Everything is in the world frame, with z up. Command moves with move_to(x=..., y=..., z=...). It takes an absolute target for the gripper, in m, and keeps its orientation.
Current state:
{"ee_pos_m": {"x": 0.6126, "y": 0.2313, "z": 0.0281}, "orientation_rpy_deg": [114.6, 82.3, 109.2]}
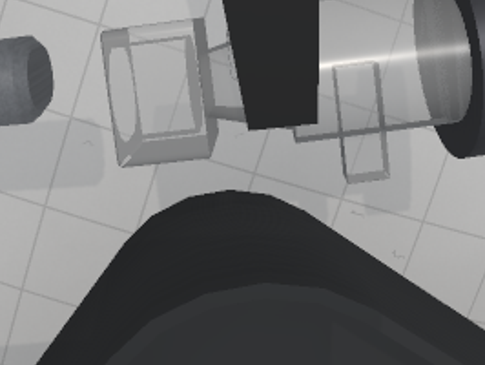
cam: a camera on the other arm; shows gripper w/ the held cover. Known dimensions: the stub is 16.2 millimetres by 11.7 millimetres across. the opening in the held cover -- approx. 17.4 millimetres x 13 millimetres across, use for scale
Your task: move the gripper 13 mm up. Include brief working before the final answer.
Now at {"x": 0.6126, "y": 0.2313, "z": 0.0281}
Move by {"x": 0.0000, "y": 0.0000, "z": 0.0130}
x: 0.6126 + 0.0000 = 0.6126
y: 0.2313 + 0.0000 = 0.2313
z: 0.0281 + 0.0130 = 0.0411
=> move_to(x=0.6126, y=0.2313, z=0.0411)
